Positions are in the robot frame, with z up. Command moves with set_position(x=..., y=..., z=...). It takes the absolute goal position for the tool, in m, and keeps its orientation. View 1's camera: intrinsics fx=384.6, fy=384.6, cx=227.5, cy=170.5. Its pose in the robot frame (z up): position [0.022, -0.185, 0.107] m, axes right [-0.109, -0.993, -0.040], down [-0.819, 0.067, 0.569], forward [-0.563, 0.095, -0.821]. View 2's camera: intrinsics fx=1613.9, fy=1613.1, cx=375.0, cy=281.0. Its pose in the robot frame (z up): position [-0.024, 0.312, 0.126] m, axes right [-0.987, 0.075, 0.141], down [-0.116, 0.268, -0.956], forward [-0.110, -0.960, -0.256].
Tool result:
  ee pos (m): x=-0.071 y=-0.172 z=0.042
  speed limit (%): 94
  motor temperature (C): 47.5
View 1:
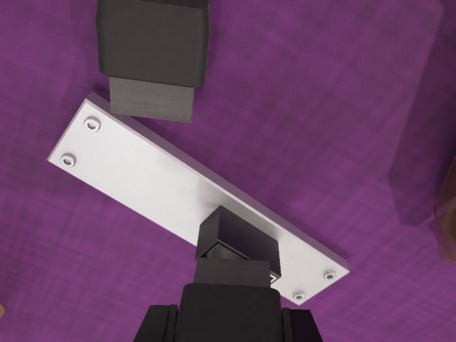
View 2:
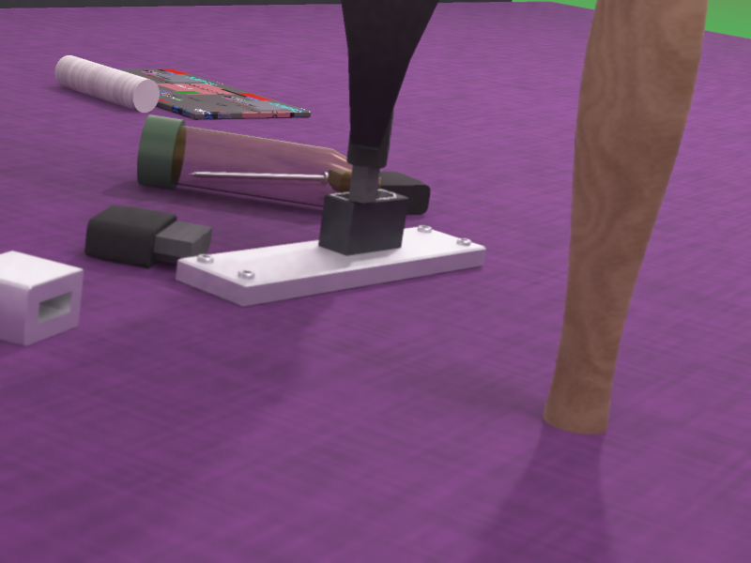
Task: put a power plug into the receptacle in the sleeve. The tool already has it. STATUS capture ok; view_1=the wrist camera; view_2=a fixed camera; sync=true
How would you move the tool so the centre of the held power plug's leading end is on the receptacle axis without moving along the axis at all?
set_position(x=-0.072, y=-0.174, z=0.042)
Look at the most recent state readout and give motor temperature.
47.5 C
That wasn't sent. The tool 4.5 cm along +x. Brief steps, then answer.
Now at x=-0.071 y=-0.172 z=0.042
Move by x=0.045 y=0.000 z=0.000
x: -0.071 + 0.045 = -0.026
y: -0.172 + 0.000 = -0.172
z: 0.042 + 0.000 = 0.042
=> set_position(x=-0.026, y=-0.172, z=0.042)
